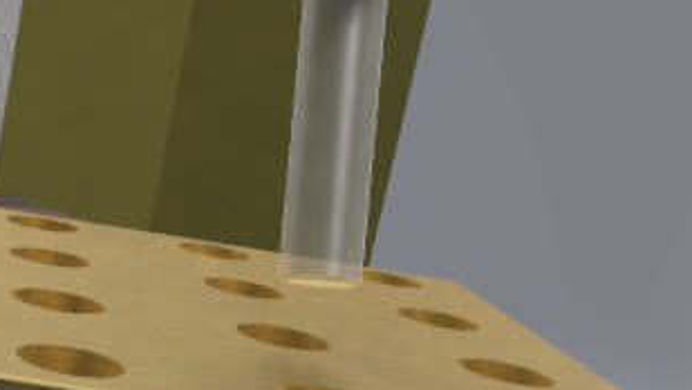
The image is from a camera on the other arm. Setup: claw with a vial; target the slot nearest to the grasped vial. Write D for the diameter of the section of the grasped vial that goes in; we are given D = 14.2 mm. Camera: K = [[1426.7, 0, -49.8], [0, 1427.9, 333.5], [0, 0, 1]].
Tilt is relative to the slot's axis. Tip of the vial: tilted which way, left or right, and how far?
7° to the right

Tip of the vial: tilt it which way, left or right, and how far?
7° to the left

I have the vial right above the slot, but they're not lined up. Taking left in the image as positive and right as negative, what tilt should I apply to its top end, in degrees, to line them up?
-7°

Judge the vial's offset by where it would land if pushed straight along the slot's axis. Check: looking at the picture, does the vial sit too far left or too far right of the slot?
Too far right

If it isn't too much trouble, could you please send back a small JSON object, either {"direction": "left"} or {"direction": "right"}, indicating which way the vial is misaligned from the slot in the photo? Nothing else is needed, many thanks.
{"direction": "right"}

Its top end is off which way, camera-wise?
Away from the camera.

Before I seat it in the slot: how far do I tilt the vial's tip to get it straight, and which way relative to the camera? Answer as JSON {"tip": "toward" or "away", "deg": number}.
{"tip": "away", "deg": 14}

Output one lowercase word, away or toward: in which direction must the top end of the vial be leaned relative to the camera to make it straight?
toward
